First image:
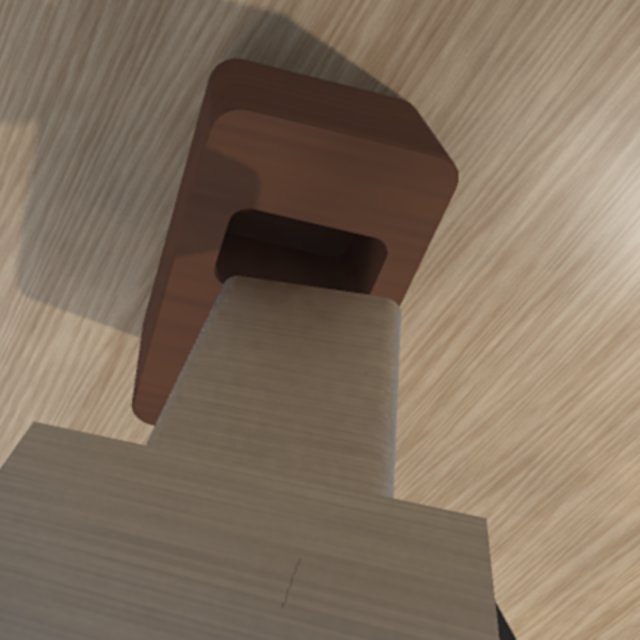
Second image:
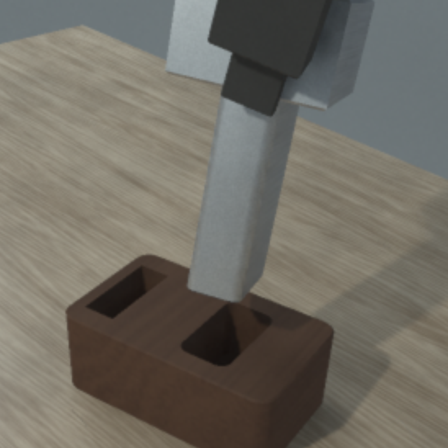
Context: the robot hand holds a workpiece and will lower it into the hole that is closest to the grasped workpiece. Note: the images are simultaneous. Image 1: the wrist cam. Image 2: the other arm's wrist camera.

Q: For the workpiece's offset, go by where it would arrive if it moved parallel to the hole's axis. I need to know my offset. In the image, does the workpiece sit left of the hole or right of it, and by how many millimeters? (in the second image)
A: Left of it, 2 mm

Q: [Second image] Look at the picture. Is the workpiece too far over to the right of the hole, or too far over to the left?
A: left

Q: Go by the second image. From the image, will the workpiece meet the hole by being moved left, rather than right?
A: No

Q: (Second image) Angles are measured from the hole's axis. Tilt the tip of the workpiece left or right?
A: Right

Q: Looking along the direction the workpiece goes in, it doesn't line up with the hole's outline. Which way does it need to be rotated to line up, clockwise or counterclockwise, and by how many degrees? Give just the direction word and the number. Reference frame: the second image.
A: clockwise 14

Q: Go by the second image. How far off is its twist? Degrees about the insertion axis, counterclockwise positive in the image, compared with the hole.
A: +14

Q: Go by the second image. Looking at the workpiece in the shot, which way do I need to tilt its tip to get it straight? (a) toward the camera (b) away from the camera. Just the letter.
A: b

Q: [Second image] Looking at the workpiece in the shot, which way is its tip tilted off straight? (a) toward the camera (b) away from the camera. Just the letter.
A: a

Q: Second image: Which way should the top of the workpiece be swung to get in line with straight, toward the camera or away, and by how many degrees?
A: Toward the camera, 13°

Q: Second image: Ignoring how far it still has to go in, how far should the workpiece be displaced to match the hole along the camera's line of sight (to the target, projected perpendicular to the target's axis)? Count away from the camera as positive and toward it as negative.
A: -1 mm

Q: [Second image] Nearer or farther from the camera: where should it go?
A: nearer
